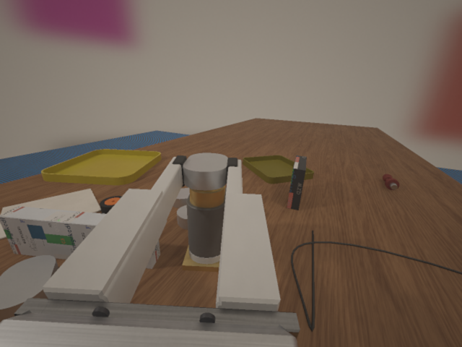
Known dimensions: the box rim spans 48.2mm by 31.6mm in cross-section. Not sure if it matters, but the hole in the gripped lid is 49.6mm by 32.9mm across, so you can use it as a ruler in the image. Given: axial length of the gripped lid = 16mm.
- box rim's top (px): [208, 182]
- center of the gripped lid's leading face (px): [206, 177]
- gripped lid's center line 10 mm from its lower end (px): [206, 167]
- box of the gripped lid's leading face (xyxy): [184, 167, 227, 190]
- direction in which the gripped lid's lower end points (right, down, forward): [-0.03, 0.93, 0.36]
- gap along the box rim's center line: 8.4 mm
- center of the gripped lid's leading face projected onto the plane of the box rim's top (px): [207, 186]
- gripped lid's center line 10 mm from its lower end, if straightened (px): [206, 167]

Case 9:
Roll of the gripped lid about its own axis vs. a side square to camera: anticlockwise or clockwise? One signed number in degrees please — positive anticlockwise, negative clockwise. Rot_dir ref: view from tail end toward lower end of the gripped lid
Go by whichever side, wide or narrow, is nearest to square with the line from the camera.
-8

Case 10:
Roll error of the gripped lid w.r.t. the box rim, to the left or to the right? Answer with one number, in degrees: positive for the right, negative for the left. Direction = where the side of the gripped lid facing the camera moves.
0

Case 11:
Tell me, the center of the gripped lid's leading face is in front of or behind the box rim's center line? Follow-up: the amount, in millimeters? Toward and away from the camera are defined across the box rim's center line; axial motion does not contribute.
Unclear from this view: somewhere between 12.0 mm in front and 1.0 mm in front. A closer look or another angle would help.
